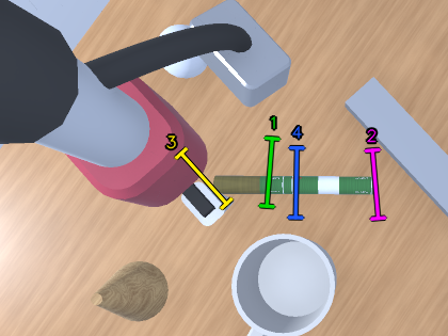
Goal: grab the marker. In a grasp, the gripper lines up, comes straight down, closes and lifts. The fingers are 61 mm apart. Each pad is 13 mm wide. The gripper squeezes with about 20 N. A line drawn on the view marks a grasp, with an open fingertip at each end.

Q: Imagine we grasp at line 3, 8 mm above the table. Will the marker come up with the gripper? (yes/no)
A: no
